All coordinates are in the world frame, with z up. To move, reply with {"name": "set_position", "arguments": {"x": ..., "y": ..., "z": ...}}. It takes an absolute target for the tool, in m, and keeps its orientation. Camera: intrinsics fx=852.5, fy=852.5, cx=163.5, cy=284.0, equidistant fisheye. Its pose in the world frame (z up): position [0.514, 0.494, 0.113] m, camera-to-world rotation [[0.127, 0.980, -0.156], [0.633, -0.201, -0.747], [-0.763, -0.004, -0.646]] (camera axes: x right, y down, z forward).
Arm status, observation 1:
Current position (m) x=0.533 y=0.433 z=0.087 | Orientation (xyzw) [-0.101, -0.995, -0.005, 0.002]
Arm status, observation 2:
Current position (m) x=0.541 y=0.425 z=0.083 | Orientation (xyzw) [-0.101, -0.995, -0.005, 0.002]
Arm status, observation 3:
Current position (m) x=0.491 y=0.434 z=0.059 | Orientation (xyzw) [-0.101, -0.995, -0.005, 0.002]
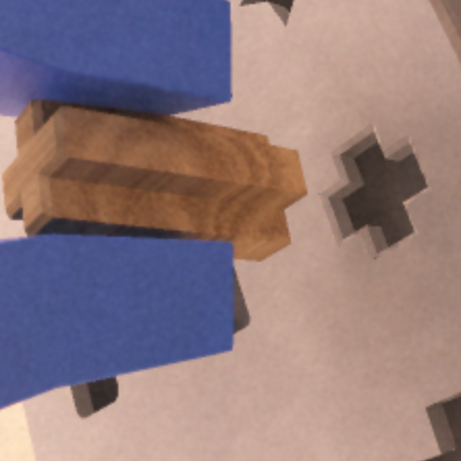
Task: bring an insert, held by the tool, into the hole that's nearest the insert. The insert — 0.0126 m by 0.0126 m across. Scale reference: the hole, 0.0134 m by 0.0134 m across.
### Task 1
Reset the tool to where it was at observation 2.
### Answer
{"name": "set_position", "arguments": {"x": 0.541, "y": 0.425, "z": 0.083}}
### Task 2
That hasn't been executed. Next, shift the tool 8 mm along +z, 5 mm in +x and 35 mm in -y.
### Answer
{"name": "set_position", "arguments": {"x": 0.496, "y": 0.399, "z": 0.067}}
